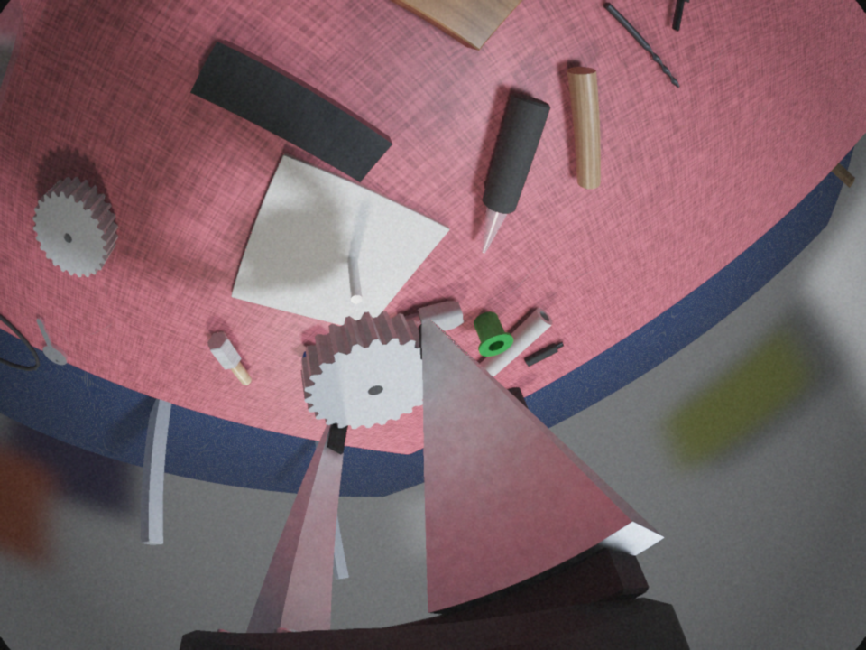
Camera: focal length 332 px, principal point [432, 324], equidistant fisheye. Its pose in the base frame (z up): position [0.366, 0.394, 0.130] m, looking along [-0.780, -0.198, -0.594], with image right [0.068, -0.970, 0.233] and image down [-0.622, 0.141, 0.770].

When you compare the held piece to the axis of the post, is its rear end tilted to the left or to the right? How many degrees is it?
7° right
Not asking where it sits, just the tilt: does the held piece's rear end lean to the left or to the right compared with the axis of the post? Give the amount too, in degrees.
7° right
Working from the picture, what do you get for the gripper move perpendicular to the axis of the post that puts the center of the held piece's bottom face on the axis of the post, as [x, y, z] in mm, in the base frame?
[-0.7, 0.8, 0.0]
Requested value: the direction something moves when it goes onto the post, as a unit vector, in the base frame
[0.00, 0.00, -1.00]
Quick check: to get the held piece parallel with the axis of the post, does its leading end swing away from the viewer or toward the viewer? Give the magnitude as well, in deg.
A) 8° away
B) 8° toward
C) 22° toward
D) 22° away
B
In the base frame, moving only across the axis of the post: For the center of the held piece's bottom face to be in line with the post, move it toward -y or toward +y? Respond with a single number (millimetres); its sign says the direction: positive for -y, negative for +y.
-0.8
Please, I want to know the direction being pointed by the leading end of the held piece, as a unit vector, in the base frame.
[-0.13, 0.12, -0.98]
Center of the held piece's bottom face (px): [366, 363]
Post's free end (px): [356, 299]
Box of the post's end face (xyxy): [350, 295, 362, 303]
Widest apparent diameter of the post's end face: 12 px
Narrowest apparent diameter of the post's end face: 8 px
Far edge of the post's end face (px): [357, 303]
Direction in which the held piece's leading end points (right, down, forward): [-0.35, -0.66, 0.67]
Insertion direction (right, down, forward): [-0.23, -0.77, 0.59]
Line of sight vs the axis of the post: 47°
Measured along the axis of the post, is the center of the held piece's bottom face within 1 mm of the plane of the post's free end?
No
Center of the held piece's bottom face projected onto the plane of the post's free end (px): [358, 298]
